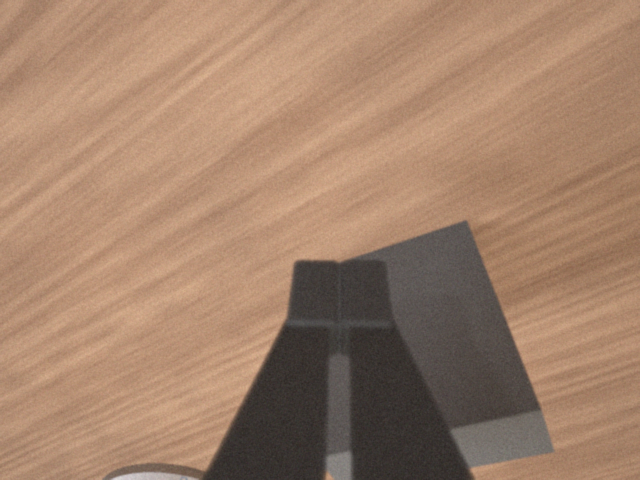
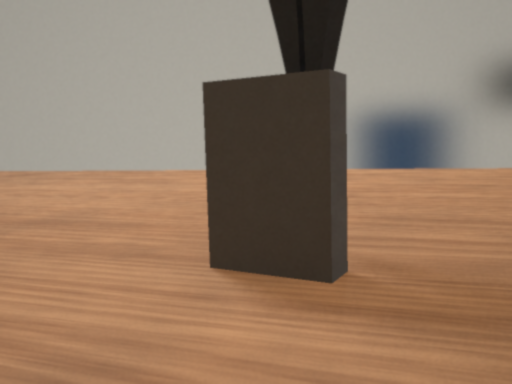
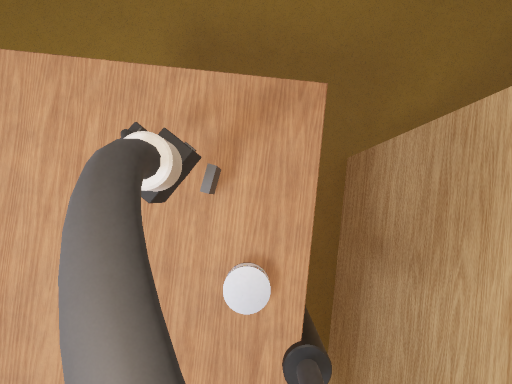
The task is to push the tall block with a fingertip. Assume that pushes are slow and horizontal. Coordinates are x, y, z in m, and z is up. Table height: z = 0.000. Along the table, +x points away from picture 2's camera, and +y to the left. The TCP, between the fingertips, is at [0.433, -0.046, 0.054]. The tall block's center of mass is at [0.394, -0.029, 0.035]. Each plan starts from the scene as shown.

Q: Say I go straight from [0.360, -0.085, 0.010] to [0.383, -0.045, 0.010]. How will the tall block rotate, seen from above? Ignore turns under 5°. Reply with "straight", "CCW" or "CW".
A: straight

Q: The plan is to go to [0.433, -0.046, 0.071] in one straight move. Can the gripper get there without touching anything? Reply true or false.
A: true

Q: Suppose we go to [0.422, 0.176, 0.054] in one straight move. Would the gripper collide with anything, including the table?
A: No
